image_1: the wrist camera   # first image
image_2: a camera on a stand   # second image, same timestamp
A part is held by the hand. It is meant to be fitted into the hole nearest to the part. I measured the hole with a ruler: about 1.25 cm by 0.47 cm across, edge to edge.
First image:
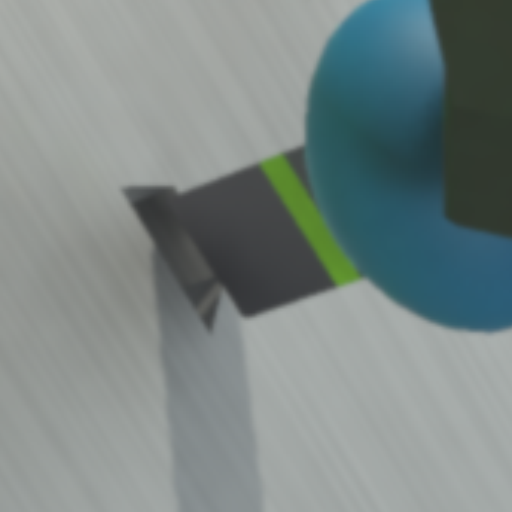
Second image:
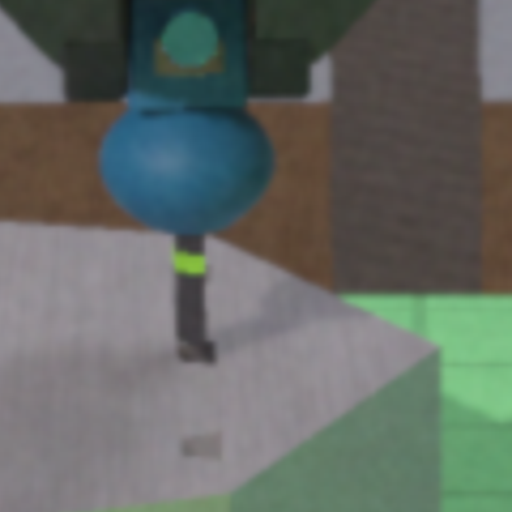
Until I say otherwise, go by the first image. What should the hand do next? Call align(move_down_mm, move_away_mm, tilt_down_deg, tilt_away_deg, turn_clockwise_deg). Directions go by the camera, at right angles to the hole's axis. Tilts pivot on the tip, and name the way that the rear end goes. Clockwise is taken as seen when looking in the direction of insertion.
align(-0.9, -1.2, 0, 0, 3)
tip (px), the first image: (216, 247)
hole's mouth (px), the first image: (183, 245)
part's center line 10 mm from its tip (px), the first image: (321, 208)
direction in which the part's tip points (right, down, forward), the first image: [-0.83, 0.33, 0.46]
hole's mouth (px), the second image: (197, 353)
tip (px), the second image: (189, 337)
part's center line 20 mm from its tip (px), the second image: (187, 175)
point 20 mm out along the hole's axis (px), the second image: (194, 191)
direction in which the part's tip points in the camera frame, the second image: [0.01, 1.00, 0.08]
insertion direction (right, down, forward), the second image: [0.01, 1.00, 0.08]
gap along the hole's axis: 2 mm
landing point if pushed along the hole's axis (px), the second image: (189, 351)
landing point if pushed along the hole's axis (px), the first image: (198, 253)

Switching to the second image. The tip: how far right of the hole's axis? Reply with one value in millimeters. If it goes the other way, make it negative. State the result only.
-1

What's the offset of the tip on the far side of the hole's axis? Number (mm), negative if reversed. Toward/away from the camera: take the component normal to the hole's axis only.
1
